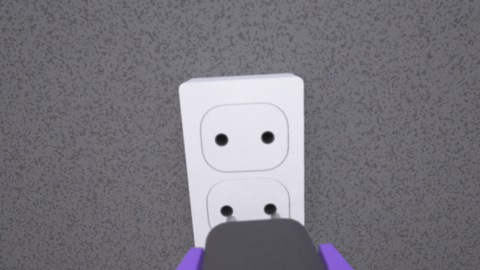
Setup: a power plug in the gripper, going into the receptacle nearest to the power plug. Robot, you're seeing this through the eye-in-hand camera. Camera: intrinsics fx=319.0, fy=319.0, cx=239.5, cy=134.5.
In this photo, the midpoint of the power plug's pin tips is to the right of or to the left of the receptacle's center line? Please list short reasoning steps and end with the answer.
Tip at (253, 218), receptacle at (248, 210)
Gap along the axis ≈ 3.0 mm
Pushed straight in, it lands at (253, 214)
Its miss has a component of 4.4 px to the right
Scale that way ≈ 2.29 px/mm
Offset = 4.4 / 2.29 = 1.9 mm
Answer: right
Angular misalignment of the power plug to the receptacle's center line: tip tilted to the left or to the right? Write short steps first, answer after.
Tip at (253, 218)
30 mm back along its center line: (259, 257)
If it were straight, that would be at (255, 263)
The difference has a component of 4.3 px to the right
At about 2.97 px/mm, that's 4.3 / 2.97 = 1.4 mm
Its tail end leans asin(1.4 / 30) = 3° that way, so its tip points to the left
Answer: left
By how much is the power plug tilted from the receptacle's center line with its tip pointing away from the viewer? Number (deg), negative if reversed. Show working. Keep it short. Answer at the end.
Tip at (253, 218)
30 mm back along its center line: (259, 257)
If it were straight, that would be at (255, 263)
The difference has a component of 5.0 px toward the viewer
At about 2.57 px/mm, that's 5.0 / 2.57 = 1.9 mm
Its tail end leans asin(1.9 / 30) = 4° that way, so its tip points away from the viewer
Answer: +4
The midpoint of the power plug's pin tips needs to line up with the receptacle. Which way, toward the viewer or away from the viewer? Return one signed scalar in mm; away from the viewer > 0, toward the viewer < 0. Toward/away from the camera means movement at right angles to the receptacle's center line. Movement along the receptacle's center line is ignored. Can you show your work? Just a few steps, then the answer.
Tip at (253, 218), receptacle at (248, 210)
Gap along the axis ≈ 3.0 mm
Pushed straight in, it lands at (253, 214)
Its miss has a component of 4.7 px away from the viewer
Scale that way ≈ 2.07 px/mm
Offset = 4.7 / 2.07 = 2.3 mm
Answer: -2.3
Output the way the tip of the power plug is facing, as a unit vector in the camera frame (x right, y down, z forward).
[-0.03, -0.19, 0.98]
